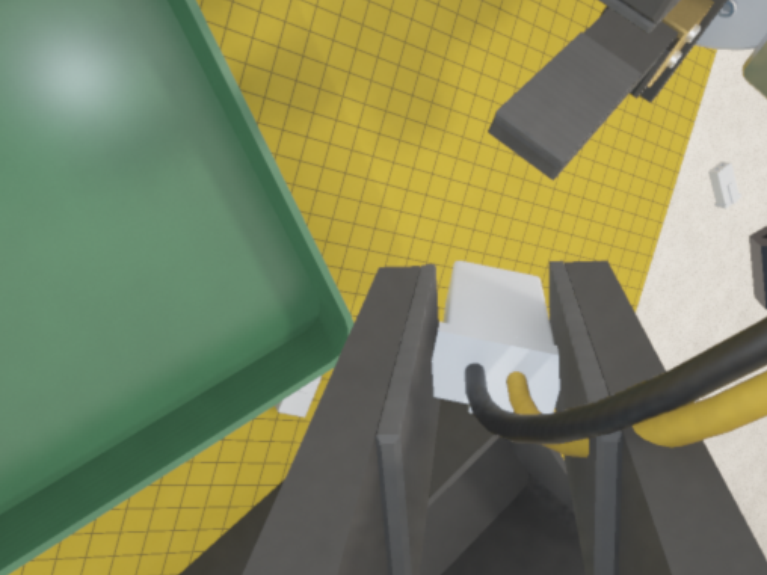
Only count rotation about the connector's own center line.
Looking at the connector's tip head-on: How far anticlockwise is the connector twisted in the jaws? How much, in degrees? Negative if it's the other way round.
14.0

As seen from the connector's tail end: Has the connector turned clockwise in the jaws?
yes
